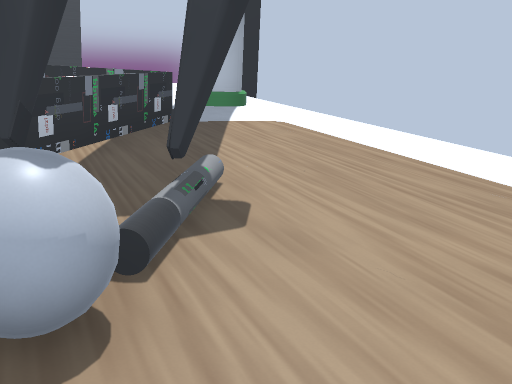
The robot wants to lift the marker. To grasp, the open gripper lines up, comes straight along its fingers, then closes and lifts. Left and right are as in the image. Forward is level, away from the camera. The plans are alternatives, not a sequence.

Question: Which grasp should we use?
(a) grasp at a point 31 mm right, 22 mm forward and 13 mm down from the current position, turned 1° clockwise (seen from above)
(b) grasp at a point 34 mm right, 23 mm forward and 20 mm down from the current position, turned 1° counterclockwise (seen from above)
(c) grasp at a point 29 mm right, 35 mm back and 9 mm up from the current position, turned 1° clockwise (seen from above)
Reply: (b)

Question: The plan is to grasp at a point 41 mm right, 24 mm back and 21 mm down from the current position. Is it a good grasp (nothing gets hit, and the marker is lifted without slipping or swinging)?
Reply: Yes.

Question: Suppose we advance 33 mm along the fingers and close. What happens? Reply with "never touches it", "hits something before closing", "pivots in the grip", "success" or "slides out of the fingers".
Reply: hits something before closing

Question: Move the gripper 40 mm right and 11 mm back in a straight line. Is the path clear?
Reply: Yes

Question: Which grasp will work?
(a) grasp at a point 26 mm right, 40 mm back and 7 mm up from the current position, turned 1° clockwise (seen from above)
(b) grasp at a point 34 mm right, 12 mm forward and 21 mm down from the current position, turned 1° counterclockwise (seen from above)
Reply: (b)

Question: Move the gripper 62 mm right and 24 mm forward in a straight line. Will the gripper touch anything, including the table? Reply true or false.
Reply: false

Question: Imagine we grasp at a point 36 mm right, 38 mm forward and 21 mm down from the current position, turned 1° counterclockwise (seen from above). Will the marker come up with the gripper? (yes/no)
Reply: yes

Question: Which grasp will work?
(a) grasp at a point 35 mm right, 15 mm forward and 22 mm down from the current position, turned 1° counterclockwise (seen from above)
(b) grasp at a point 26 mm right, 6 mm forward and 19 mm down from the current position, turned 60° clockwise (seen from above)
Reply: (a)

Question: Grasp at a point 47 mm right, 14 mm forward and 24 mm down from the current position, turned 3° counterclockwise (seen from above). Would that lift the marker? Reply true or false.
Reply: true

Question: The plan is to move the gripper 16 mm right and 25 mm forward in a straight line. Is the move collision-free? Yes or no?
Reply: Yes
